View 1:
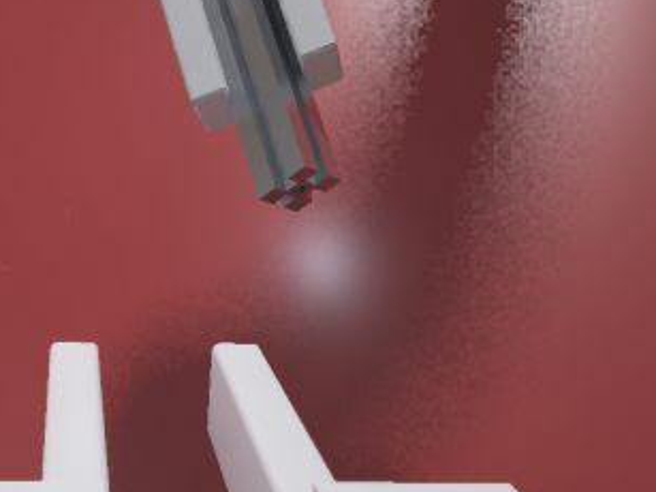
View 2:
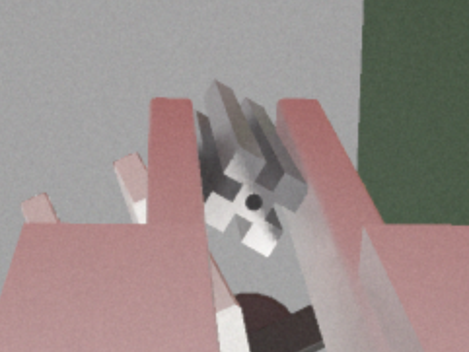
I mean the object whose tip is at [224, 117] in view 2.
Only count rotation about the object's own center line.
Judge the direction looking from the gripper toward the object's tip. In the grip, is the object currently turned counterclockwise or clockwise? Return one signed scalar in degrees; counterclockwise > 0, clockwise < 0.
-29
